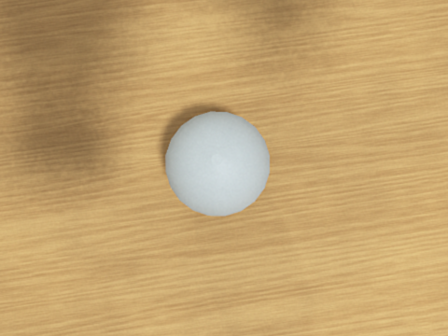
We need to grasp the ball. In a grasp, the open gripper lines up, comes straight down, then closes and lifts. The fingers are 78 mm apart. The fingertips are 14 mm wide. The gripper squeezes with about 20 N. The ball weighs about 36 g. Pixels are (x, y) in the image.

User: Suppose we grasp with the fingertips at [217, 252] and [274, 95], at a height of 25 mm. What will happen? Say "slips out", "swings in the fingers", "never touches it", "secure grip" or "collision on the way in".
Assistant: secure grip
